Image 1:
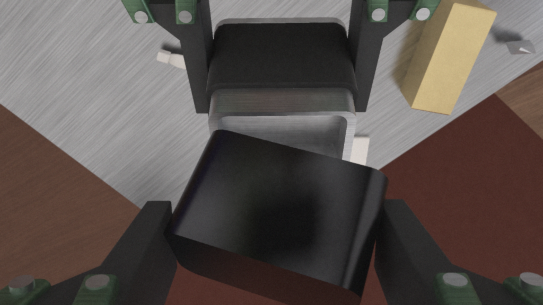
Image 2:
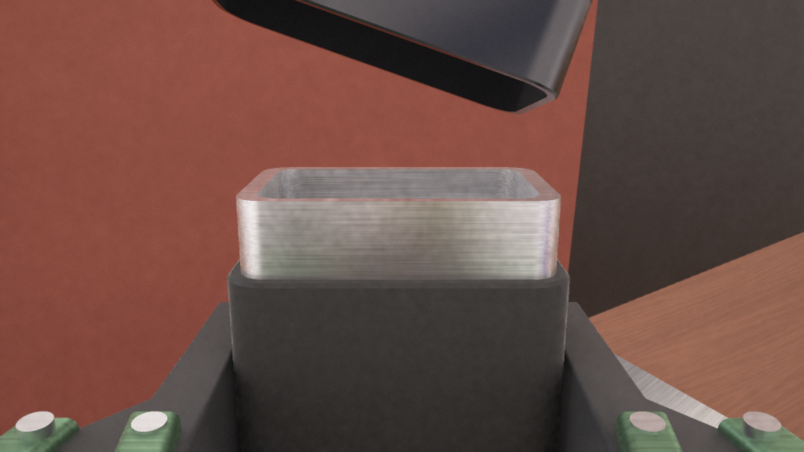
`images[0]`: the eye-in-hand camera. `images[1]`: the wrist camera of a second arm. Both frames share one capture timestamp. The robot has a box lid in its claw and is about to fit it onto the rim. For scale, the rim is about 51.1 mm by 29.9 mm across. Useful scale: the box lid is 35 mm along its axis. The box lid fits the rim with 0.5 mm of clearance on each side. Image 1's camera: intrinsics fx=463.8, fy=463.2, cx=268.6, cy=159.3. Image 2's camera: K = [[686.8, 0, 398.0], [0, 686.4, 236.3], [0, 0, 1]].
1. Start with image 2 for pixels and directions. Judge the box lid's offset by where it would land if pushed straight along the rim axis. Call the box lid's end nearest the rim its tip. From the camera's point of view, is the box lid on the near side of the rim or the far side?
The near side.
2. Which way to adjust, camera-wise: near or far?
Far.
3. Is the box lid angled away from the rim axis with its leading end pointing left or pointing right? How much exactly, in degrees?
Left, 19.1°
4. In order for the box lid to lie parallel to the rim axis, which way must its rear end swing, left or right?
Left
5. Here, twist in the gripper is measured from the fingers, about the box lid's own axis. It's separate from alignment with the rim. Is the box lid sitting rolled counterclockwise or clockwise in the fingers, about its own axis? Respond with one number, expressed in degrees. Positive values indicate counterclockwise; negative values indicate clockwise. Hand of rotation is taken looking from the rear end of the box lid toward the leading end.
1.9
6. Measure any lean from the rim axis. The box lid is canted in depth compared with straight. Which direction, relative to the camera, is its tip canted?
Toward the camera
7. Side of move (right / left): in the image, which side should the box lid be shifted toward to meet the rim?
Right
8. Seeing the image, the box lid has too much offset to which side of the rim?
The left
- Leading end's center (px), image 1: (296, 176)
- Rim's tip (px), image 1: (282, 142)
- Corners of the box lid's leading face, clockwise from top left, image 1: (208, 124), (393, 172), (374, 222), (223, 179)
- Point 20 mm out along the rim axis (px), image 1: (283, 186)
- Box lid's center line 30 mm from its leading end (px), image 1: (265, 263)
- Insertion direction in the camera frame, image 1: [0.00, -0.74, 0.67]
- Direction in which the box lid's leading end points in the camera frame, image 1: [0.32, -0.81, 0.48]
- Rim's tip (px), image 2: (398, 182)
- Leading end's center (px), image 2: (371, 48)
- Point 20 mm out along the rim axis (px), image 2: (398, 62)
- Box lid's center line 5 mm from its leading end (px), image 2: (381, 17)
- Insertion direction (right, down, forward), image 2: [0.00, 0.96, 0.27]
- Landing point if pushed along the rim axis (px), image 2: (372, 191)
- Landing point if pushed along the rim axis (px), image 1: (294, 127)
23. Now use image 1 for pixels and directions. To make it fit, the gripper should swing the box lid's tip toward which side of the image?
Left
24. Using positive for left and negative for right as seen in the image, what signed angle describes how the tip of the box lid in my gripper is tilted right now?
-19.3°
